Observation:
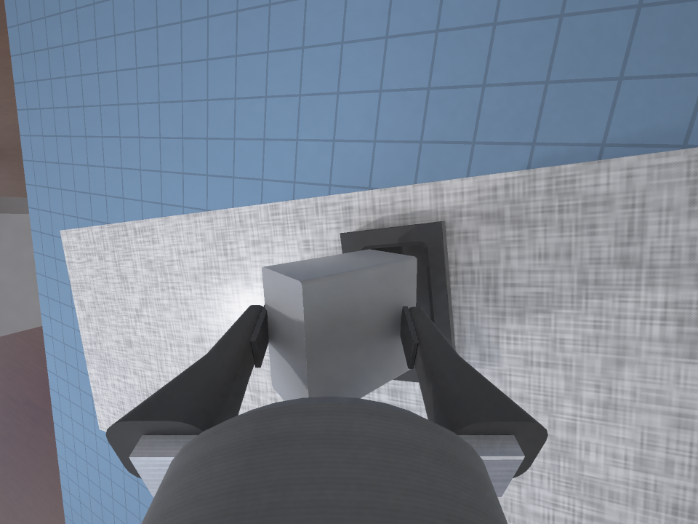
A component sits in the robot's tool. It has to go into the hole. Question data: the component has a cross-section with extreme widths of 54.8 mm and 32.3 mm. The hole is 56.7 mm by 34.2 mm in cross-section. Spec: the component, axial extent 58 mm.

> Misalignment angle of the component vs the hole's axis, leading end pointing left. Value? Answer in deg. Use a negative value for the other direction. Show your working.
Leading end at (390, 306)
50 mm back along its center line: (303, 336)
If it were straight, that would be at (351, 346)
The difference has a component of 56.0 px left
At about 2.42 px/mm, that's 56.0 / 2.42 = 23.1 mm
Its rear end leans asin(23.1 / 50) = 28° that way, so its leading end points right
Answer: -28
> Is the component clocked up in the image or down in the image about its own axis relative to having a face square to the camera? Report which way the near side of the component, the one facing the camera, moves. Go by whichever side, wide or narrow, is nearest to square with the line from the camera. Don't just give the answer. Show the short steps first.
Across its leading end, its midline runs from (389, 355) to (390, 252)
Square to the camera, that would run from (409, 359) to (371, 255)
So it's rolled about 29° down in the image
Answer: down
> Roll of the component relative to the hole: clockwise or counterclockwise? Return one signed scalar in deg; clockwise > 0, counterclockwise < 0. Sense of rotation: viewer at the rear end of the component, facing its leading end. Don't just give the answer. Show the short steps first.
Across its leading end, its midline runs from (389, 355) to (390, 252)
Matched to the hole, that would run from (395, 358) to (384, 252)
So it's rolled about 8° clockwise
Answer: 8
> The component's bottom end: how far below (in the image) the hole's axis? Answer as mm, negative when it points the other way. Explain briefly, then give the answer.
Leading end at (390, 306), hole at (397, 297)
Gap along the axis ≈ 17.3 mm
Pushed straight in, it lands at (398, 297)
Its miss has a component of 0.4 px up in the image
Scale that way ≈ 1.73 px/mm
Offset = 0.4 / 1.73 = 0.2 mm
Answer: -0.2
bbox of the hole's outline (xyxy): [363, 244, 432, 347]
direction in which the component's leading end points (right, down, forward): [0.78, -0.15, 0.61]
